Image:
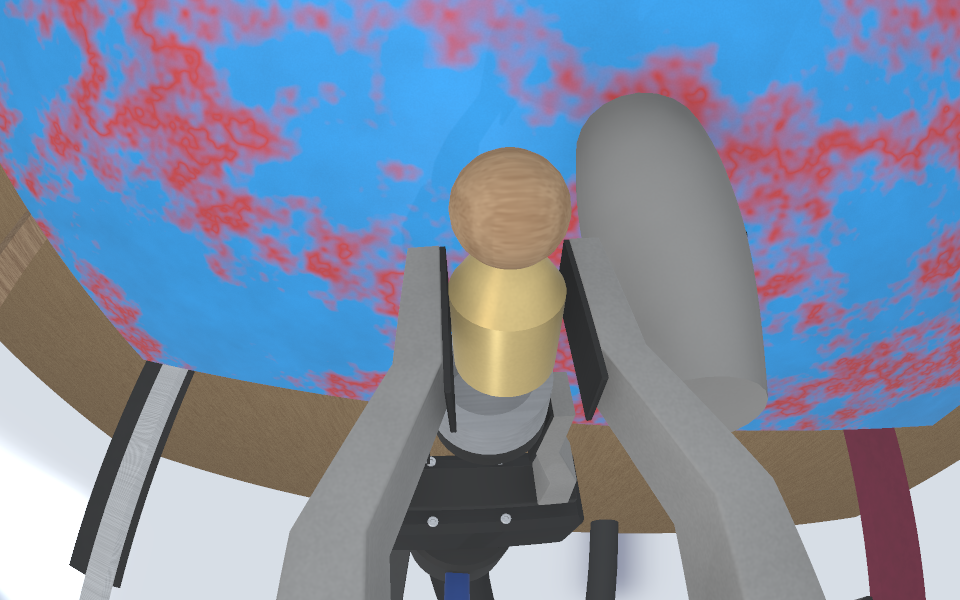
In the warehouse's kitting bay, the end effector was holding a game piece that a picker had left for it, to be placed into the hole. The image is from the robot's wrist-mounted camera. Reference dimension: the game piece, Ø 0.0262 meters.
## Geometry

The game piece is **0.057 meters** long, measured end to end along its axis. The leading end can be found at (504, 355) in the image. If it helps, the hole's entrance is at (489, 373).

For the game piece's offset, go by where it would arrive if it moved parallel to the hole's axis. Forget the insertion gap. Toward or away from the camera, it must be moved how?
Away from the camera

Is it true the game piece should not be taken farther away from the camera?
No

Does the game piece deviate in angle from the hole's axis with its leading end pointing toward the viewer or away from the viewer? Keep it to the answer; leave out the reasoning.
Toward

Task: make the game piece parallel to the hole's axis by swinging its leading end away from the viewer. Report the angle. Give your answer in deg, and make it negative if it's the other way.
3
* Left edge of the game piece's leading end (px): (456, 354)
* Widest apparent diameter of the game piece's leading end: 97 px
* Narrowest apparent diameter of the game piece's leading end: 76 px
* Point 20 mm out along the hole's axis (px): (489, 330)
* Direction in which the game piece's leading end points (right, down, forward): [0.01, 0.70, 0.72]
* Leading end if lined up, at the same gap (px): (489, 349)
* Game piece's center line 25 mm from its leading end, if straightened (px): (507, 290)
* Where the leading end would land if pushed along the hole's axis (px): (503, 379)
